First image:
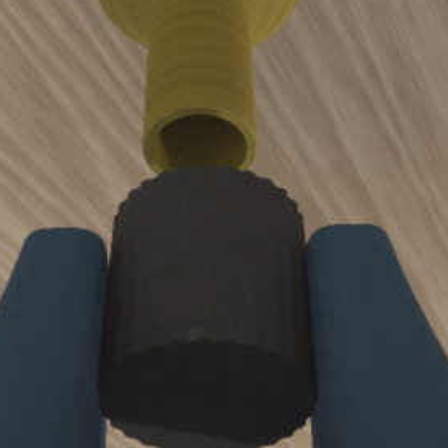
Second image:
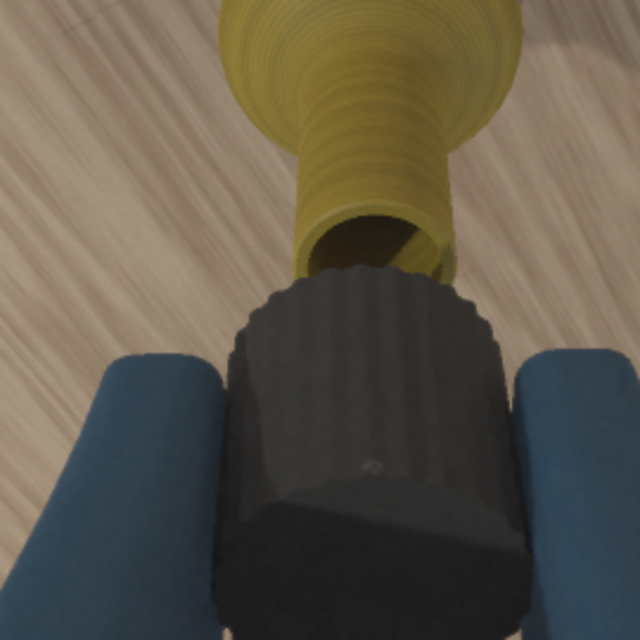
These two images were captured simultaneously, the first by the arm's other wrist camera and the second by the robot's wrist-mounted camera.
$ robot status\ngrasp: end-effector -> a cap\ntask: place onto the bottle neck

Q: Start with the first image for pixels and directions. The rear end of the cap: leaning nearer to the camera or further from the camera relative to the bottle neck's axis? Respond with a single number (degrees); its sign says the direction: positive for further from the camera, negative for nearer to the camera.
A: 1

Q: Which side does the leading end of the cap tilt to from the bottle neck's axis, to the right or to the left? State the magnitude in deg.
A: Right, 1 degree

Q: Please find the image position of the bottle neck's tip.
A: (199, 149)

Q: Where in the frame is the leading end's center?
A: (208, 231)

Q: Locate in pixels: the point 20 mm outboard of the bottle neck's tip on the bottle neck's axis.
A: (201, 319)

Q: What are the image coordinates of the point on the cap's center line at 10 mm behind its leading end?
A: (207, 325)

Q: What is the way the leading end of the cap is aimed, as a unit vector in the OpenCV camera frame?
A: [0.01, -0.71, 0.71]

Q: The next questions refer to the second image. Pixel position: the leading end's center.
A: (365, 374)

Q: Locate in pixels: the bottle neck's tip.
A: (375, 269)

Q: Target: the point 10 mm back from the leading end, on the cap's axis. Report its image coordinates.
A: (370, 492)

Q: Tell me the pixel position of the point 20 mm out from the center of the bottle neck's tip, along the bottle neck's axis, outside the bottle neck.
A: (379, 489)

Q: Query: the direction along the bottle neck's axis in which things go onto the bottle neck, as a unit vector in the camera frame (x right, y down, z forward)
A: [-0.01, -0.60, 0.80]

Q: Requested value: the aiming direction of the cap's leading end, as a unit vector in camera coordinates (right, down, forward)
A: [-0.03, -0.58, 0.81]

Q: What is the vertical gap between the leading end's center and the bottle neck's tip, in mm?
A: 10.4 mm

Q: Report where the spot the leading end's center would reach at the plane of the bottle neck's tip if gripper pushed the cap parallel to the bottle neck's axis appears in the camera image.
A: (364, 269)

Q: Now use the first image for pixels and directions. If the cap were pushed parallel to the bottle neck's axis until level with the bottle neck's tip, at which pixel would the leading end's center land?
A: (207, 149)

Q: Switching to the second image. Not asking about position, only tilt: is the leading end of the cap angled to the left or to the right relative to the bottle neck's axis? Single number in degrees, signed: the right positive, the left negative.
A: -1
